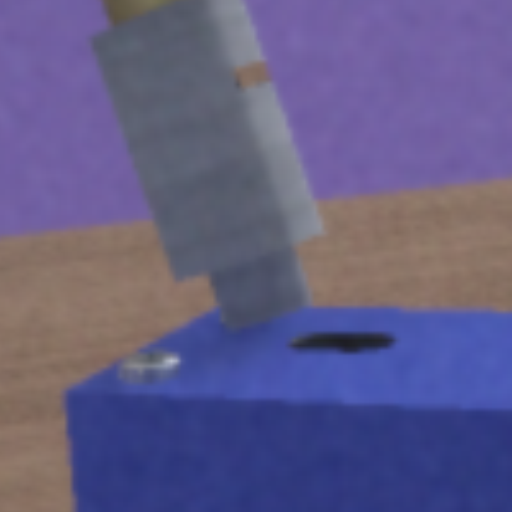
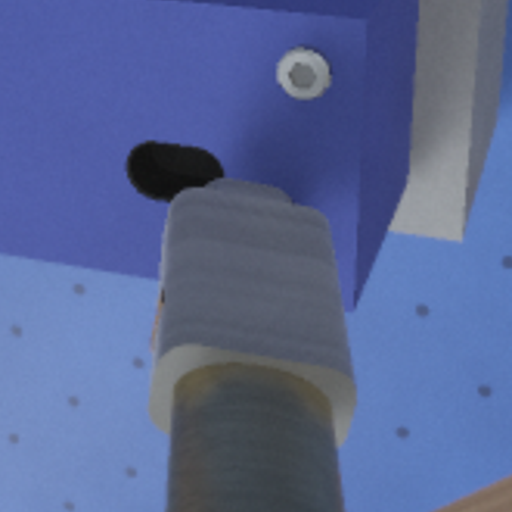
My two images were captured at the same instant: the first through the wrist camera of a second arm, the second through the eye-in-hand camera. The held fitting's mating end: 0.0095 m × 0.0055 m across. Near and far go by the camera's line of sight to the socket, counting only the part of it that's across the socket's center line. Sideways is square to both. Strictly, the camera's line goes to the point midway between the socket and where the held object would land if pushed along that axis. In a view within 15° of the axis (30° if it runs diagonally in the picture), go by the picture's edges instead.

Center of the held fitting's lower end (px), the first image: (270, 317)
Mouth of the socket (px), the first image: (341, 341)
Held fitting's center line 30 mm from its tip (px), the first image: (165, 19)
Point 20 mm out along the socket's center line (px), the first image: (326, 130)
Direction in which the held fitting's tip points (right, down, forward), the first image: [0.33, 0.94, 0.03]
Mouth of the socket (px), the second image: (175, 173)
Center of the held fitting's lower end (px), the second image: (245, 205)
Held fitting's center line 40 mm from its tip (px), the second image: (255, 488)
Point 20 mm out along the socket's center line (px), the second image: (96, 268)
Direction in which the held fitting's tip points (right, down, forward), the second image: [0.00, -0.38, 0.93]
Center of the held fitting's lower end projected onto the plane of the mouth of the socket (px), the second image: (250, 197)
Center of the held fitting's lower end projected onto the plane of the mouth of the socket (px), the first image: (271, 335)
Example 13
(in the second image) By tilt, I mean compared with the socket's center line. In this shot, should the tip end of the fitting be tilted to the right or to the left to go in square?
It should be tilted to the right.
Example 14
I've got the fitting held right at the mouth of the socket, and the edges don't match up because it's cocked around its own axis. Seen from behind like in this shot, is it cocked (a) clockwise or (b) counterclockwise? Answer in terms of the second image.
a
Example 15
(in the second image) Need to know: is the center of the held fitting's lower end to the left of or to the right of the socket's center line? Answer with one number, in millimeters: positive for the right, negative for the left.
+7.3
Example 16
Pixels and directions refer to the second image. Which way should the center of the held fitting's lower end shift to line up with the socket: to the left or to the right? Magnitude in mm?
Left, 7.3 mm
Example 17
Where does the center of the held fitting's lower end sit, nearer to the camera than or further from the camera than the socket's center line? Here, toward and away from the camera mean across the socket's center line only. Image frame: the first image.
Further
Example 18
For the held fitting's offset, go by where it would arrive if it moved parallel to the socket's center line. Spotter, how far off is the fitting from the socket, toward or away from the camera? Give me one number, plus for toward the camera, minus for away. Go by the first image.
-4.7 mm
